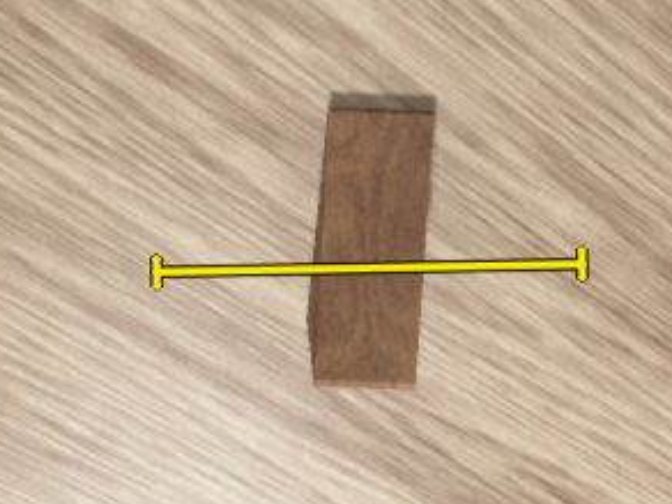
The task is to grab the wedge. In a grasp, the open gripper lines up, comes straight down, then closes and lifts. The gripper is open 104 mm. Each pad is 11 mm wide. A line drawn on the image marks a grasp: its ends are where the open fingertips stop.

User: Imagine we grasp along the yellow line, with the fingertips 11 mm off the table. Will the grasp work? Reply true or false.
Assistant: true
